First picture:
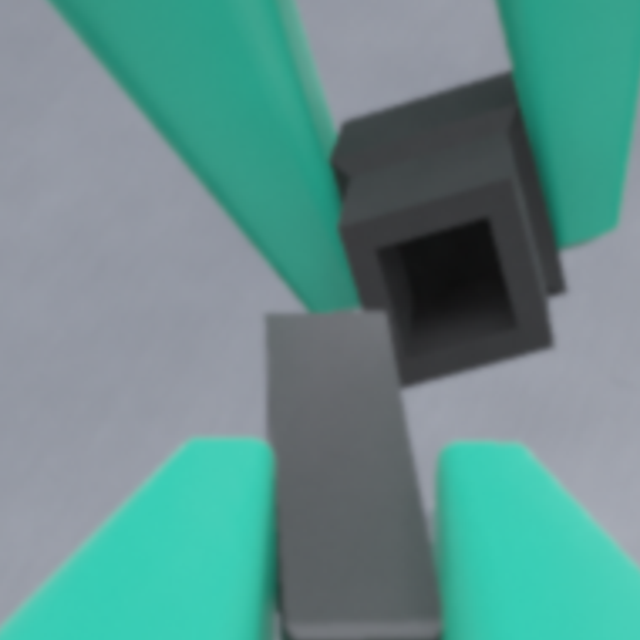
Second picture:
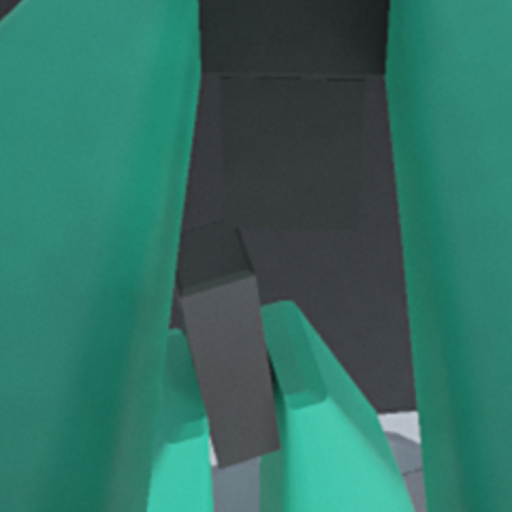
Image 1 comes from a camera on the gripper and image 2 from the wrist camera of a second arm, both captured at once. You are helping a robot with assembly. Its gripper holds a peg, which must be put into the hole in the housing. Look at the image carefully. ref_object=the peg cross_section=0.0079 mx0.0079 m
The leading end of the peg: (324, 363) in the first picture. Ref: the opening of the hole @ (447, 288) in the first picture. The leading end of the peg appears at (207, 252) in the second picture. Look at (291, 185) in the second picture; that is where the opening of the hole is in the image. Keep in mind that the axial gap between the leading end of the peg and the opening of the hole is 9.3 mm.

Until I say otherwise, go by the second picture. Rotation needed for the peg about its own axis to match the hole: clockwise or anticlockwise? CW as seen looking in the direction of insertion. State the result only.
Anticlockwise

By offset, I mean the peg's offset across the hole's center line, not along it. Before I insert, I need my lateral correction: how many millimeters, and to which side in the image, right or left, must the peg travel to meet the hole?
8.5 mm, right

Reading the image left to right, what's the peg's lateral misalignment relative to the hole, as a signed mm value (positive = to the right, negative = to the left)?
-8.5 mm

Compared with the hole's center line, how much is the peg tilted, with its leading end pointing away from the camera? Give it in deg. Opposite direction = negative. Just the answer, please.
-10

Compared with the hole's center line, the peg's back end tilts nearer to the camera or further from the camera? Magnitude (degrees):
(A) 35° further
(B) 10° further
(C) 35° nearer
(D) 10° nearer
B
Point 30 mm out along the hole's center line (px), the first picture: (441, 430)
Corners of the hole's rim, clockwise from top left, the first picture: (374, 248), (488, 215), (518, 327), (407, 358)
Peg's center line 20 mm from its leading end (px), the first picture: (342, 517)
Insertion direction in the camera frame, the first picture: [0.07, -0.46, 0.89]
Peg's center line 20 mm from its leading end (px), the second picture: (227, 358)
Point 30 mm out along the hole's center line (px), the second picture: (288, 393)
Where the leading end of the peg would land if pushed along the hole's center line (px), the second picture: (205, 182)
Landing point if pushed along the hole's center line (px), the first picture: (333, 324)
